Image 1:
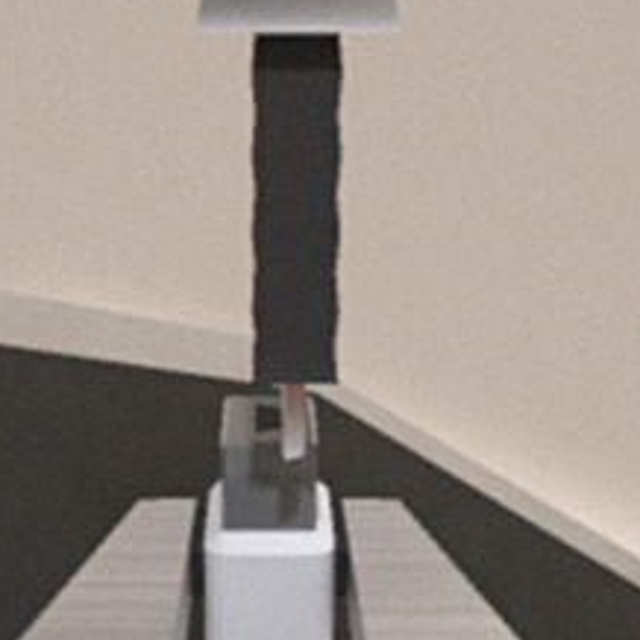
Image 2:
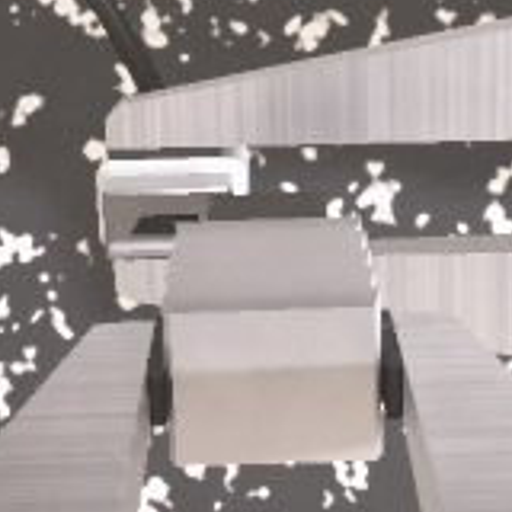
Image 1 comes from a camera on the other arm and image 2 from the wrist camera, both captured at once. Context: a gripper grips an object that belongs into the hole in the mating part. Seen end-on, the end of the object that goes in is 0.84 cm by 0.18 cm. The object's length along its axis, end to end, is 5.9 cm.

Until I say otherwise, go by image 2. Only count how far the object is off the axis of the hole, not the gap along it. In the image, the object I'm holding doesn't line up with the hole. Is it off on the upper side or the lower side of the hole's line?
upper
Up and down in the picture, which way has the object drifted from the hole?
Up
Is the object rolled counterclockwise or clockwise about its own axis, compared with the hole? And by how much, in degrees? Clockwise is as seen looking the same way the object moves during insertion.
0 degrees
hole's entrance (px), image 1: x=269, y=417
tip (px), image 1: x=293, y=446
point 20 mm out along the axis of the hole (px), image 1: x=269, y=194
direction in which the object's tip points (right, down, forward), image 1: [0.00, 0.95, 0.31]
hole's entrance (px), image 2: x=168, y=224
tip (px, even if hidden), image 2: x=268, y=207
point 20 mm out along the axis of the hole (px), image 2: x=159, y=273
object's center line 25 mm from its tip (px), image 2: x=270, y=267
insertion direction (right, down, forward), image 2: [0.00, -0.29, 0.96]
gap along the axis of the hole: 0.001 m
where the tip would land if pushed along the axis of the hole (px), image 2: x=268, y=204
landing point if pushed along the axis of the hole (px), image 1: x=293, y=458
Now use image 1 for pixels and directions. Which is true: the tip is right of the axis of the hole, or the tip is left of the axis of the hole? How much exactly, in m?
0.002 m right
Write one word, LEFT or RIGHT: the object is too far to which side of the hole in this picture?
RIGHT
